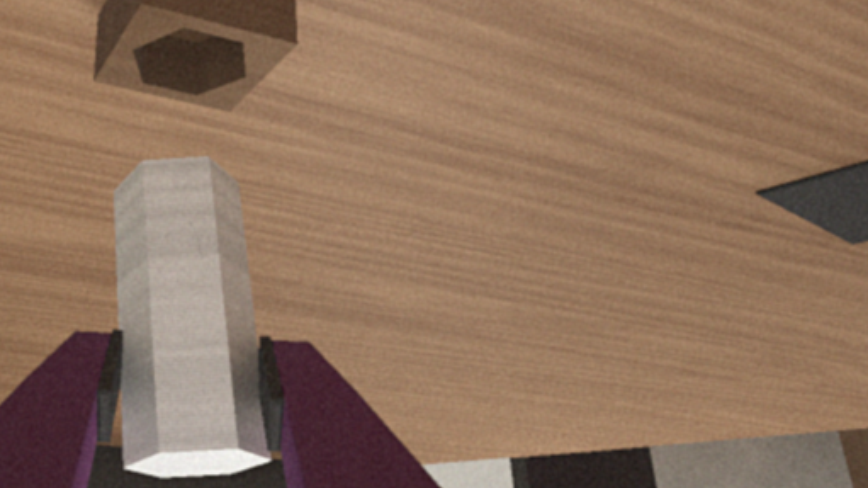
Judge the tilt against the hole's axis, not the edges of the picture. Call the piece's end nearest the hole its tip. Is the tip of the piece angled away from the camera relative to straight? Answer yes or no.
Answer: yes
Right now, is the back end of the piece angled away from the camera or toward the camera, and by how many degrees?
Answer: Toward the camera, 6 degrees
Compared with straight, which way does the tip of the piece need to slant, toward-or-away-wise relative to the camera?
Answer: Toward the camera
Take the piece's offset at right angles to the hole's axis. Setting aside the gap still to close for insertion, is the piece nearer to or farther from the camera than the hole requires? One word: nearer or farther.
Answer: farther
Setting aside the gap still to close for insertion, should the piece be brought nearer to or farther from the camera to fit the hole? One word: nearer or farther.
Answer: nearer
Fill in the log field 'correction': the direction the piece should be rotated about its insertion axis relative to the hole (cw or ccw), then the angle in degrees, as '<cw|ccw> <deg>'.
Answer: cw 23
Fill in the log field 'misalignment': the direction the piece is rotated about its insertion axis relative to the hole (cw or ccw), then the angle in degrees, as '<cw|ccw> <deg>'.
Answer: ccw 23
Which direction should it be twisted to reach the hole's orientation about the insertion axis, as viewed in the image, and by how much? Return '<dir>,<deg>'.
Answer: clockwise,23
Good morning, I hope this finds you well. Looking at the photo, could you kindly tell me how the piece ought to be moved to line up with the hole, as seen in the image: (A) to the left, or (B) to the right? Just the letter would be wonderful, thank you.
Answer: B
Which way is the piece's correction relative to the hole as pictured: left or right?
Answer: Right
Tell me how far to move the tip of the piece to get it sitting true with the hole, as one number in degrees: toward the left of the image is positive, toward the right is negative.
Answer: -5°
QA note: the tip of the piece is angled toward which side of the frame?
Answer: Left
